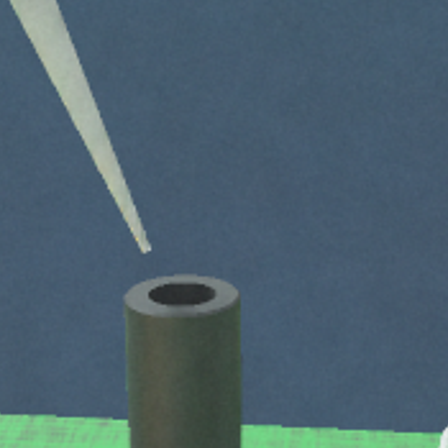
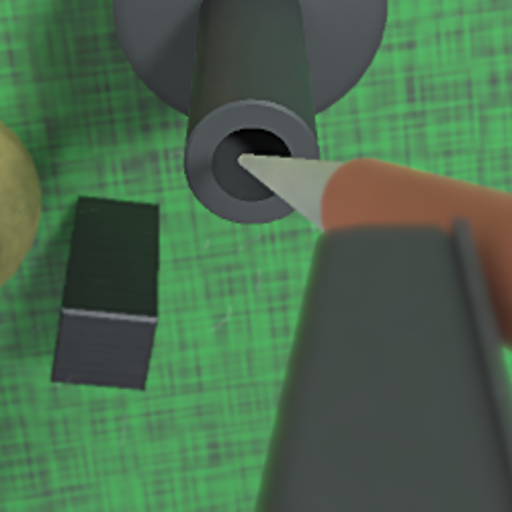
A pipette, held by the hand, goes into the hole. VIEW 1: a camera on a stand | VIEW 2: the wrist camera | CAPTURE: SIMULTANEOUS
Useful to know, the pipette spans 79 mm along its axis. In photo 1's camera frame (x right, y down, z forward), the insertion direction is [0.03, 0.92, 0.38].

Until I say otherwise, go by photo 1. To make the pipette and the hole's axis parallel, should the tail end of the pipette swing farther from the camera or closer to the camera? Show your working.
If it were straight, the pipette would be seen about 71° from end-on
It's seen about 90° from end-on
Its tail end leans 90 - 71 = 19° farther from the camera, so its leading end points closer to the camera
Final answer: closer

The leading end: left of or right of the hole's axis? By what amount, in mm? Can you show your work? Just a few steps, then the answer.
Leading end at (147, 251), hole at (182, 294)
Gap along the axis ≈ 6.4 mm
Pushed straight in, it lands at (148, 295)
Its miss has a component of 33.7 px left
Scale that way ≈ 7.19 px/mm
Offset = 33.7 / 7.19 = 4.7 mm
Final answer: left, 4.7 mm
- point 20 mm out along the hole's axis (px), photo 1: (179, 155)
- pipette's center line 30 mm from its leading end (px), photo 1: (57, 52)
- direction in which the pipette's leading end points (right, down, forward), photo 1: [0.41, 0.91, 0.04]
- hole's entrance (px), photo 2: (252, 164)
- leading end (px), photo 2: (243, 160)
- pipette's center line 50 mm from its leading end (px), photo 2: (416, 229)
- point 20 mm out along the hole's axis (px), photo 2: (253, 281)
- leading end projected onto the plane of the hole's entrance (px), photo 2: (243, 129)
